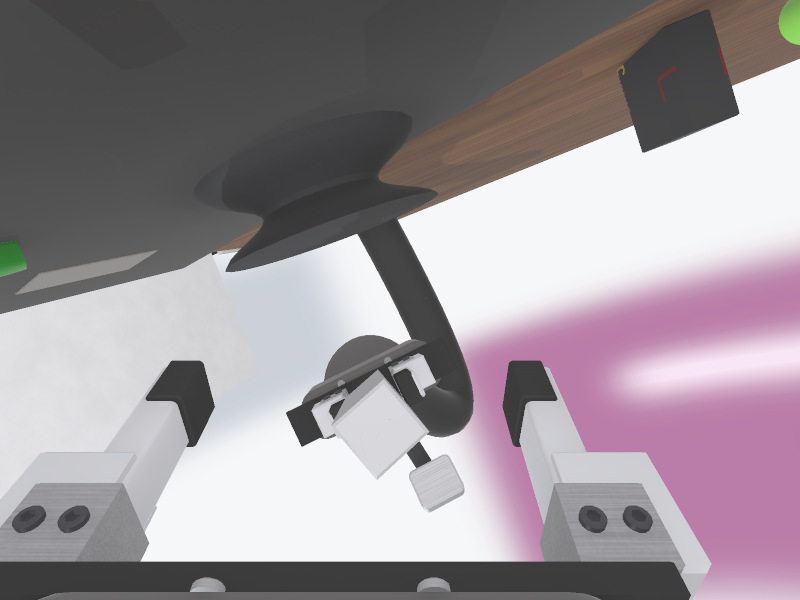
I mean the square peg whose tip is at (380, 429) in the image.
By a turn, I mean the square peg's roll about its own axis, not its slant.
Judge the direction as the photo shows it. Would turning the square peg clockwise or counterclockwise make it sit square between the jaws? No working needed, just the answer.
Clockwise
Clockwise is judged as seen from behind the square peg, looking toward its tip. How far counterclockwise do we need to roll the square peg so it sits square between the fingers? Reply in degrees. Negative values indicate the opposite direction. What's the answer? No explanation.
+15.2
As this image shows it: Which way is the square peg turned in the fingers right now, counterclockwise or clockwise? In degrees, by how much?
15.2° counterclockwise
